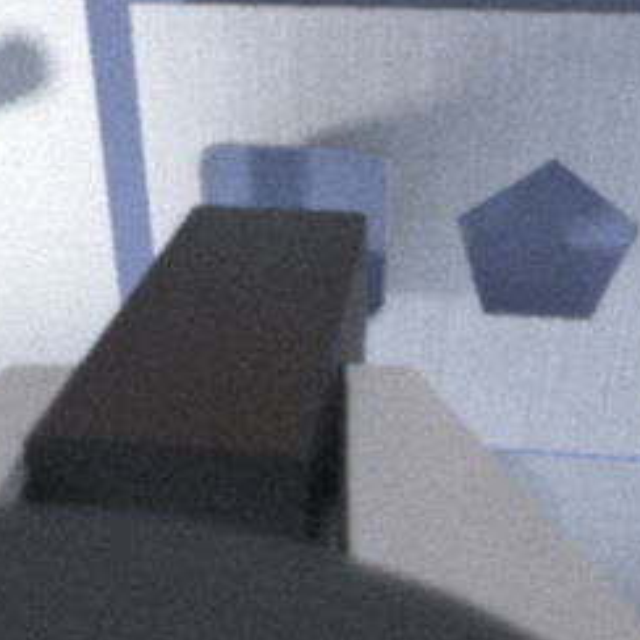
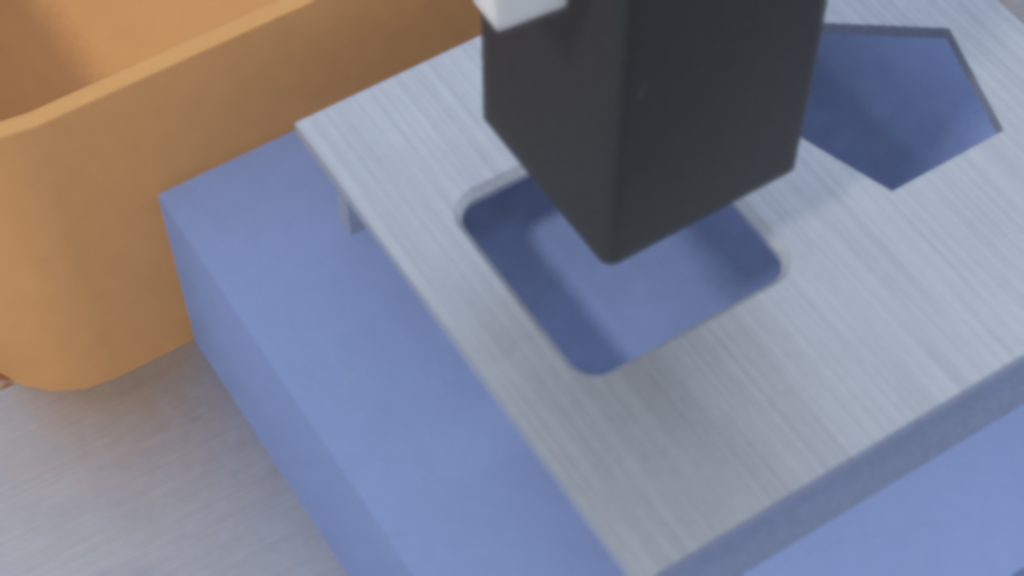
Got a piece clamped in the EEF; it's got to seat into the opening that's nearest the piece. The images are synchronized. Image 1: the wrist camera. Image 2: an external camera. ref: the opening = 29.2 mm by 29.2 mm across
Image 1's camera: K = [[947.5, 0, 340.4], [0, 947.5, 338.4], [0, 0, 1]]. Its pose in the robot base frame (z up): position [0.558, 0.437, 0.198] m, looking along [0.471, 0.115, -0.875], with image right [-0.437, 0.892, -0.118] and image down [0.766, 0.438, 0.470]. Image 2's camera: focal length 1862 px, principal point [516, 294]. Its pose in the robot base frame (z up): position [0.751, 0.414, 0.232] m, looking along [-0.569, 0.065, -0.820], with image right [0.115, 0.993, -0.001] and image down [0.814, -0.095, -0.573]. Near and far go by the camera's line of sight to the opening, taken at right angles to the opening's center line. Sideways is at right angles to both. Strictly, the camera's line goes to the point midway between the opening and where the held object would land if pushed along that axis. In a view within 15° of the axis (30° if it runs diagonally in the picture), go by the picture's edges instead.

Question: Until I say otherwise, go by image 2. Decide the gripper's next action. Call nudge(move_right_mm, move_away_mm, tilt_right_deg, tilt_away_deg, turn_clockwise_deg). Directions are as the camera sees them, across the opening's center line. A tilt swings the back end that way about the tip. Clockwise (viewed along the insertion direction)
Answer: nudge(-1.0, 0.3, 0, 0, 0)

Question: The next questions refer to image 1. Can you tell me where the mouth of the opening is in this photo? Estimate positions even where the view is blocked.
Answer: [295, 237]

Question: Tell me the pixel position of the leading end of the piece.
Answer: [280, 290]

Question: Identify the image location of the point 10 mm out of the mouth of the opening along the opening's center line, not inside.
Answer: [285, 262]

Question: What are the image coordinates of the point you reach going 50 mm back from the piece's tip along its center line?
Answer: [194, 501]

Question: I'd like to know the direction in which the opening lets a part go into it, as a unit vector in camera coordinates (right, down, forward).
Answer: [0.12, -0.47, 0.87]

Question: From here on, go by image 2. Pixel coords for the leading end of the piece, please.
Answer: [637, 138]

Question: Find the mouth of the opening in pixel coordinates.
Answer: [621, 235]

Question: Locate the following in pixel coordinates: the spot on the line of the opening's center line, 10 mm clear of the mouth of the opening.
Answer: [625, 182]

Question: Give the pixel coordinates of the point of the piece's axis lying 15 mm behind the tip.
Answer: [645, 46]

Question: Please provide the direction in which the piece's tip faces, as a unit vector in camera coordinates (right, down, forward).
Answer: [0.00, 0.57, 0.82]

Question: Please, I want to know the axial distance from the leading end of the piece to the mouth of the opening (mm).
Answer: 18.2 mm

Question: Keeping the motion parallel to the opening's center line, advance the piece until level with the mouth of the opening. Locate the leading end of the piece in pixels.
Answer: [629, 237]

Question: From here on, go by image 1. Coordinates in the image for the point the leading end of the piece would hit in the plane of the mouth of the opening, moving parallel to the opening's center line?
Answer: [299, 242]
